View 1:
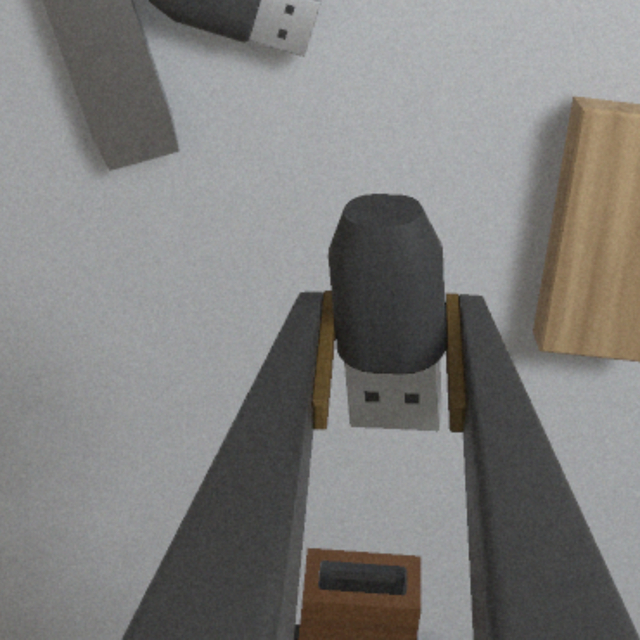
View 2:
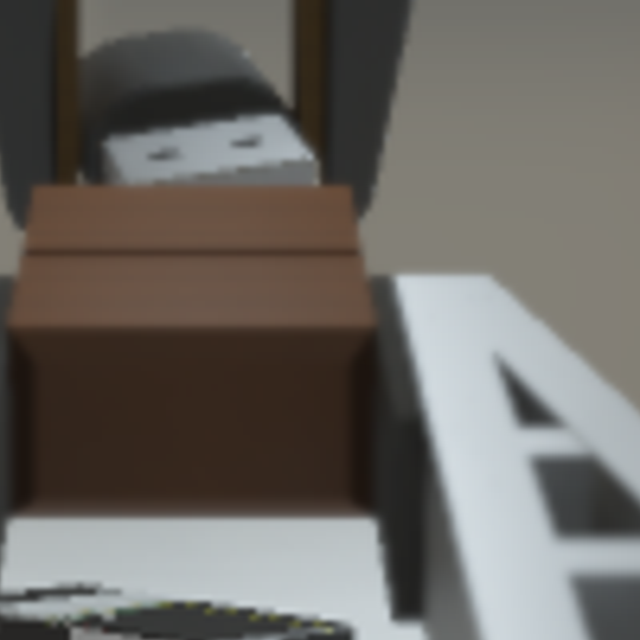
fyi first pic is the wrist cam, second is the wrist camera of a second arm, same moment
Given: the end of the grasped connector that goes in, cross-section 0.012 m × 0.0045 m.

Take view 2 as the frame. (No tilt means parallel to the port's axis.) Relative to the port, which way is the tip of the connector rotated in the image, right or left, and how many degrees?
Right, 9 degrees
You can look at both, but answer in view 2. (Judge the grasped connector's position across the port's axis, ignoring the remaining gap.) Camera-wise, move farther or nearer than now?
Nearer
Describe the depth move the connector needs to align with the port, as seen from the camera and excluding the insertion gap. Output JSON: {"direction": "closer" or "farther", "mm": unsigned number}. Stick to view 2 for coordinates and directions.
{"direction": "closer", "mm": 4}
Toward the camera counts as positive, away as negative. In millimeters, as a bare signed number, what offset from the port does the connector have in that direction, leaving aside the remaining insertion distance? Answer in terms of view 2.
-4
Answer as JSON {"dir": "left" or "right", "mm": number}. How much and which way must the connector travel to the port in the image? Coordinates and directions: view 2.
{"dir": "left", "mm": 2}
